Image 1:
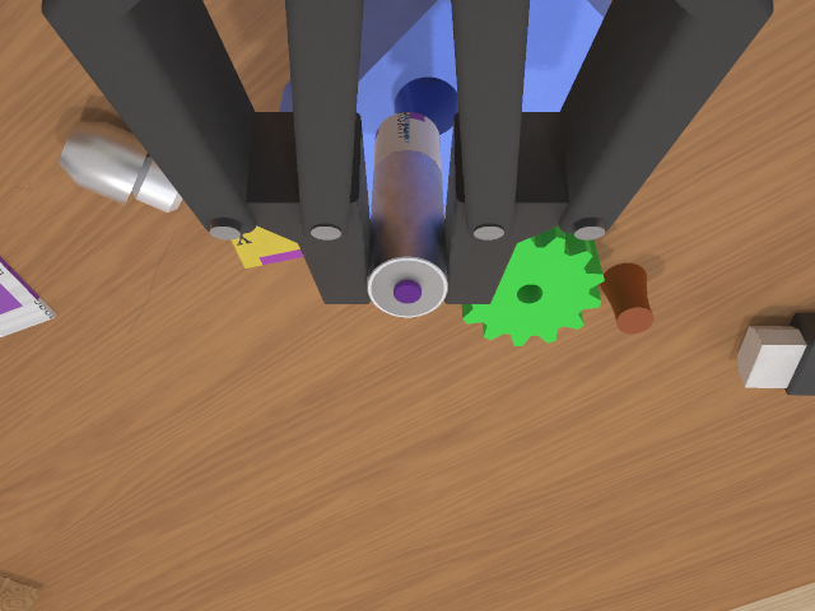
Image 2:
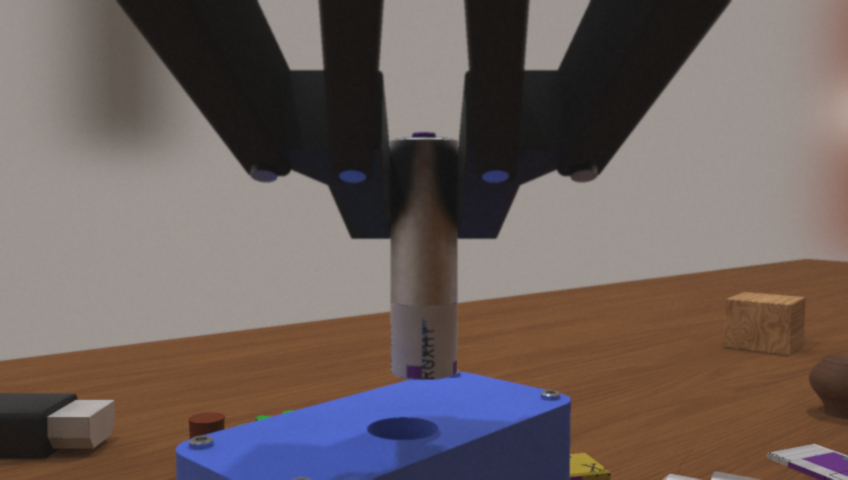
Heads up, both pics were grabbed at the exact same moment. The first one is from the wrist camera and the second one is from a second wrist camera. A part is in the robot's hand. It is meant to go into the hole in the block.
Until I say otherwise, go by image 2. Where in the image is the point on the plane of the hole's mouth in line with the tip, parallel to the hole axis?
(423, 426)
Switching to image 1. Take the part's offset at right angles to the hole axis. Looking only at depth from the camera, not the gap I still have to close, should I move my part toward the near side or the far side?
Toward the near side.
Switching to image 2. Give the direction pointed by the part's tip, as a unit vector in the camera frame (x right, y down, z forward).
[0.00, 1.00, 0.07]
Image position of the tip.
(423, 372)
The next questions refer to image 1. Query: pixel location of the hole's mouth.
(427, 107)
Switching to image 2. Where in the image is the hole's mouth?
(402, 428)
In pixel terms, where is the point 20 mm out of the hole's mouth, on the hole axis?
(402, 336)
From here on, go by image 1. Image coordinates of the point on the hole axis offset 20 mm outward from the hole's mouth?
(429, 155)
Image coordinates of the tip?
(407, 139)
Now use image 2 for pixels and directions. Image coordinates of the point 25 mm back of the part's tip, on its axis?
(423, 257)
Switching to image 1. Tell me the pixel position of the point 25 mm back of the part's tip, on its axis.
(407, 206)
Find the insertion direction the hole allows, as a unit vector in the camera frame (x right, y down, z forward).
[0.00, -0.67, 0.74]
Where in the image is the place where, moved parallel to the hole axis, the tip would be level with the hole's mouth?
(407, 112)
